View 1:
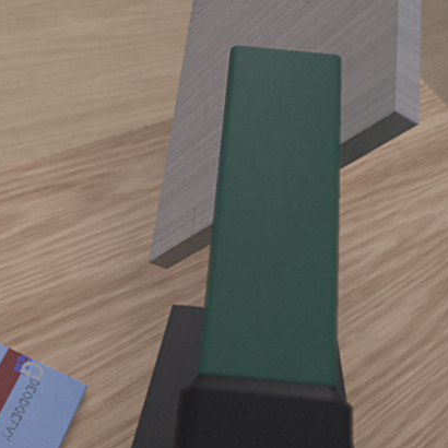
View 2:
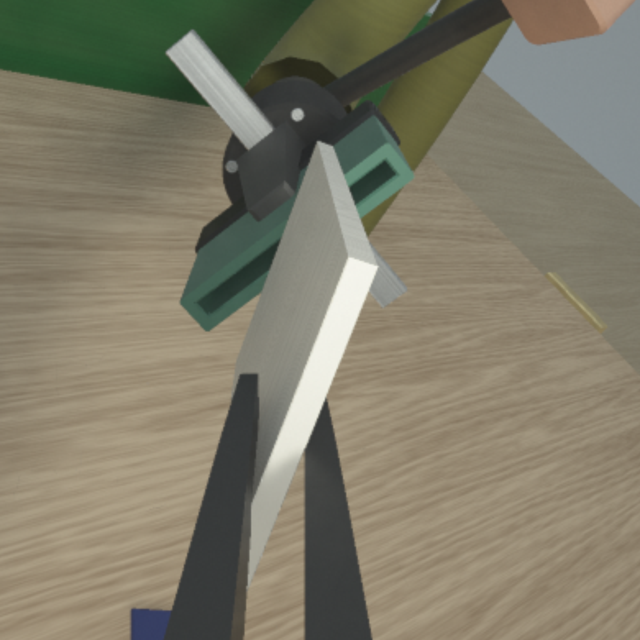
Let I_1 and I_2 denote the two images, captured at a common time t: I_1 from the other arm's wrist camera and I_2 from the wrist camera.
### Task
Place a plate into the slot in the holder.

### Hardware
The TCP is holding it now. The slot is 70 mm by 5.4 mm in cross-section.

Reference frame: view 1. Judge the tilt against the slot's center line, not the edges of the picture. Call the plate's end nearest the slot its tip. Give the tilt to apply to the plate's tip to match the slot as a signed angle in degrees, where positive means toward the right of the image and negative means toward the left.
+2°

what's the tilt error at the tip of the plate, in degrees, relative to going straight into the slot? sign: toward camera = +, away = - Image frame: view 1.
-3°

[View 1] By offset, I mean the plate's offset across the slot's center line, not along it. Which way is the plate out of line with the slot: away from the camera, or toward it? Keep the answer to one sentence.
It is out of line away from the camera.

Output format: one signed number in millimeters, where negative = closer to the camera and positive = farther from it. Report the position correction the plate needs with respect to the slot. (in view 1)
-4.2
